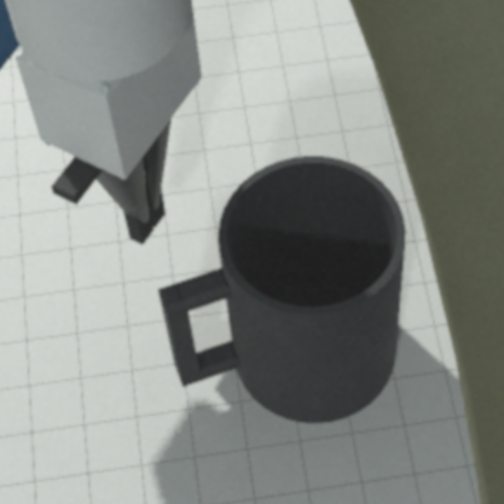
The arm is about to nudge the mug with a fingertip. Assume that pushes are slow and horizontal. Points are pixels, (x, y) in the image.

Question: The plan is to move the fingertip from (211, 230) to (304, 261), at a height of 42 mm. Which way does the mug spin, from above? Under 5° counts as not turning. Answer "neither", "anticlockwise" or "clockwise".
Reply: clockwise
